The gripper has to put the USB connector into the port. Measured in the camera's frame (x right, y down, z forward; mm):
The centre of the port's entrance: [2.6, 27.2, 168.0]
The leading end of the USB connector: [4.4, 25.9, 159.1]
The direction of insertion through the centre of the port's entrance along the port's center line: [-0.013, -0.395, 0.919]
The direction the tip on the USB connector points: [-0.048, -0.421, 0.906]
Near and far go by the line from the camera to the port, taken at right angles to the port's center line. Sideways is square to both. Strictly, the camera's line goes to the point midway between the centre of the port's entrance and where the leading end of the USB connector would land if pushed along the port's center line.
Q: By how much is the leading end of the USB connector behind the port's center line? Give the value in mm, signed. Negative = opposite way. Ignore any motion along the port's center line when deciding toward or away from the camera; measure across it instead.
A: -4.6
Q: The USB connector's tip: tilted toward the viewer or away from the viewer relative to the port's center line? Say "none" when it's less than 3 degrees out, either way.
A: none
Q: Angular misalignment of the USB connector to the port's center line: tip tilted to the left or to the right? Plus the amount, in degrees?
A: 2 degrees left
